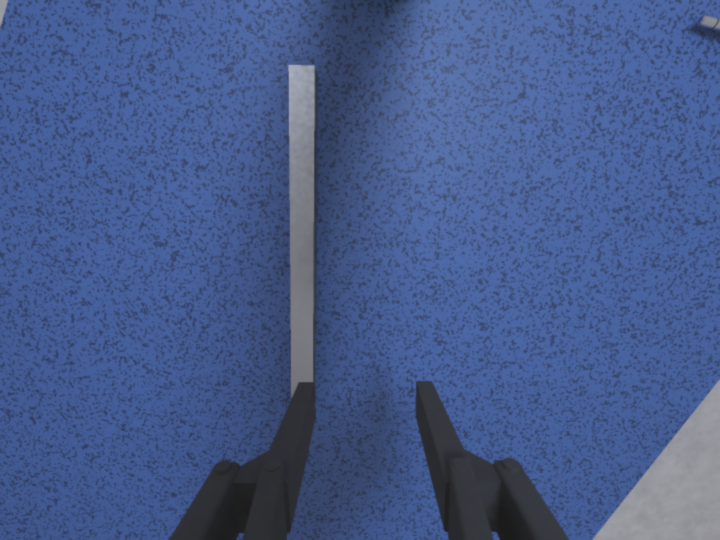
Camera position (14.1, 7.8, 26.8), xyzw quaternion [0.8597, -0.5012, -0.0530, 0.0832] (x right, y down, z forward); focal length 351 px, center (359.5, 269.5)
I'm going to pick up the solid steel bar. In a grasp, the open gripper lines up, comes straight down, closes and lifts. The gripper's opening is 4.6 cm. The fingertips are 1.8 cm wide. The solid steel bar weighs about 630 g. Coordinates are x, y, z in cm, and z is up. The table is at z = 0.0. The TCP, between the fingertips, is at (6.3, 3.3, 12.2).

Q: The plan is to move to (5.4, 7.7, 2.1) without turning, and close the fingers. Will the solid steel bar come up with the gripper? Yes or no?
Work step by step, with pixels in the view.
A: Open fingertips: (274, 306) and (337, 305)
Their height above the table: 2.1 cm
Way in: clear.
Between the pads: nothing. They close 0.3 cm short of it.
Answer: No

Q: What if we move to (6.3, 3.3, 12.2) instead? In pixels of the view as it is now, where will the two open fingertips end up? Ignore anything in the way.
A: (314, 401) and (414, 400)

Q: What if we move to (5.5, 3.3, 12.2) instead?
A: (306, 414) and (406, 413)

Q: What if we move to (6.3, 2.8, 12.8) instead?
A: (322, 412) and (426, 411)

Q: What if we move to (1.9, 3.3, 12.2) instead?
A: (272, 472) and (367, 471)

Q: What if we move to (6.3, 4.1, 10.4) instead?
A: (306, 373) and (397, 372)

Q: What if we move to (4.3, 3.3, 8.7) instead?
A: (306, 393) and (387, 393)

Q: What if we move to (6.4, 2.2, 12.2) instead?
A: (336, 409) and (436, 408)

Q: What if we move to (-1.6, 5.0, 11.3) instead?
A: (215, 495) and (304, 494)
